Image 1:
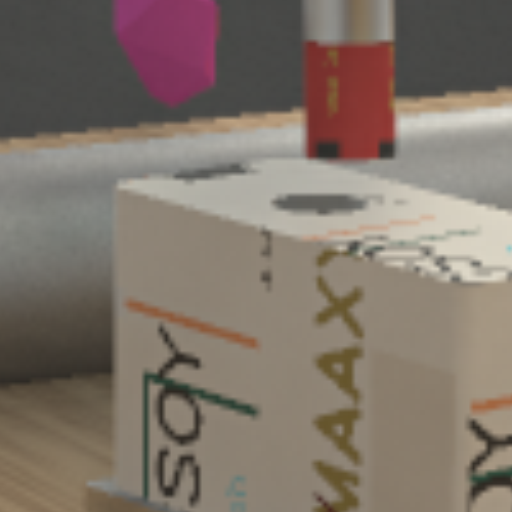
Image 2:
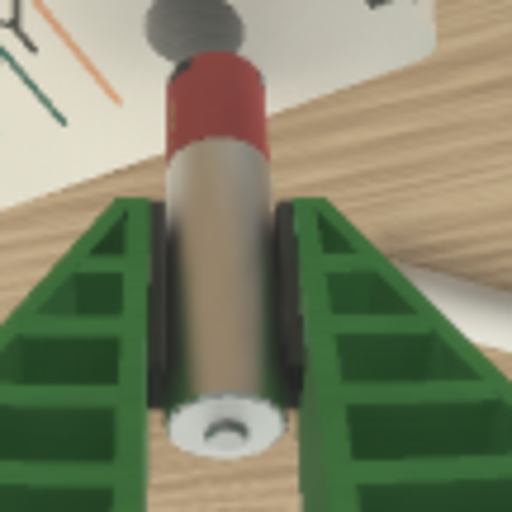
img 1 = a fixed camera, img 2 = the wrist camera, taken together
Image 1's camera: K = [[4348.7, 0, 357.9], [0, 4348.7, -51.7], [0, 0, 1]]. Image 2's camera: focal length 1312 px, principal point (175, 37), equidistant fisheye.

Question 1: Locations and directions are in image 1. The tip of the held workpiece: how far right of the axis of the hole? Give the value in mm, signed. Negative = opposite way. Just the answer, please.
3
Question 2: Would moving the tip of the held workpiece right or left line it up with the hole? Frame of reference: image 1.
left
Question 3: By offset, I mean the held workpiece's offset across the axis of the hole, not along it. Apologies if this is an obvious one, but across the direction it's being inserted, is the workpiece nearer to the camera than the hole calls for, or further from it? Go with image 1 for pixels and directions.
further
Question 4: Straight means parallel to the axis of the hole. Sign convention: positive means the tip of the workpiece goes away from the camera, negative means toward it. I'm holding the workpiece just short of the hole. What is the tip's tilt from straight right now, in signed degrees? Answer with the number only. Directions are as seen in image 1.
-7
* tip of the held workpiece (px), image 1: (350, 158)
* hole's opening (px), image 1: (320, 203)
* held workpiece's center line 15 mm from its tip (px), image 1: (349, 28)
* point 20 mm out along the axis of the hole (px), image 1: (322, 31)
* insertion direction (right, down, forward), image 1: [-0.01, 0.99, 0.15]
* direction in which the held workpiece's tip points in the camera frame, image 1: [0.00, 1.00, 0.03]
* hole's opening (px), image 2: (193, 30)
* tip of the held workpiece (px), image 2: (215, 85)
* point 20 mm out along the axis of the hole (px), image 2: (169, 158)
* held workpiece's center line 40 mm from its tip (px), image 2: (225, 390)
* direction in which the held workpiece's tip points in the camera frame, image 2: [0.00, -0.64, 0.77]
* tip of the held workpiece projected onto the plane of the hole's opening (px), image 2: (219, 58)
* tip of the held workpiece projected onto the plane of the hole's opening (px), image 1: (349, 197)
